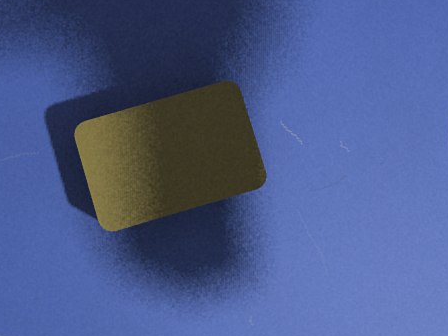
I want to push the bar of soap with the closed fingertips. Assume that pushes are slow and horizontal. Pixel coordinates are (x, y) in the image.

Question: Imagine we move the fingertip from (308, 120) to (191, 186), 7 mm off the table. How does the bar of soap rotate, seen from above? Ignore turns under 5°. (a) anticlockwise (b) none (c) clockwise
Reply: c
